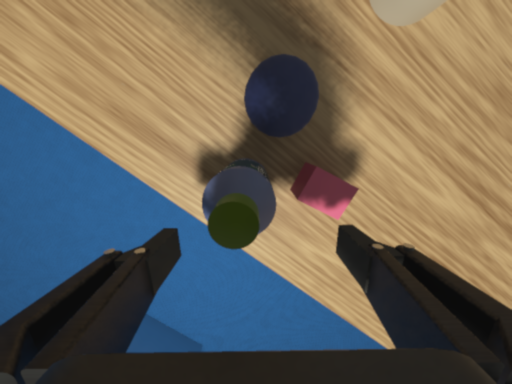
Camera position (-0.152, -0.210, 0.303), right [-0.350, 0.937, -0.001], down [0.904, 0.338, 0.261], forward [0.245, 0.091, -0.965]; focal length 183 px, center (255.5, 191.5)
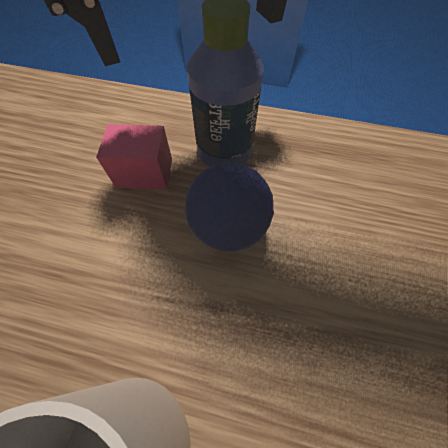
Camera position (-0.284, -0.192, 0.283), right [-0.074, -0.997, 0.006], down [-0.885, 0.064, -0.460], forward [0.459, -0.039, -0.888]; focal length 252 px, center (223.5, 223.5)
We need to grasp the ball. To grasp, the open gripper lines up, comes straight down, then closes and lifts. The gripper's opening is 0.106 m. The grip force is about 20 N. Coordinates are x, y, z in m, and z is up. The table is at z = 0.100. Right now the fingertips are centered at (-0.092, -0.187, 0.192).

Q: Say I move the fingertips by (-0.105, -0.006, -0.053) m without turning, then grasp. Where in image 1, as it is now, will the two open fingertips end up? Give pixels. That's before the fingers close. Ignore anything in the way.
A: (230, 97) and (361, 93)

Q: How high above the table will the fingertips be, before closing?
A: 0.039 m

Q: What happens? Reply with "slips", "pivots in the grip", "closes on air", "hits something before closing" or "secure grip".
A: secure grip

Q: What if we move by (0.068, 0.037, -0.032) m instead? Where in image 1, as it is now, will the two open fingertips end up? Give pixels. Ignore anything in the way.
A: (213, 296) and (325, 295)

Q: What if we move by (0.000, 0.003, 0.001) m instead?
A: (183, 244) and (342, 242)

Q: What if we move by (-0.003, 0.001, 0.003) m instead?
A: (180, 242) and (342, 239)

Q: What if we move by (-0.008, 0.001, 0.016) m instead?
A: (174, 246) and (356, 242)
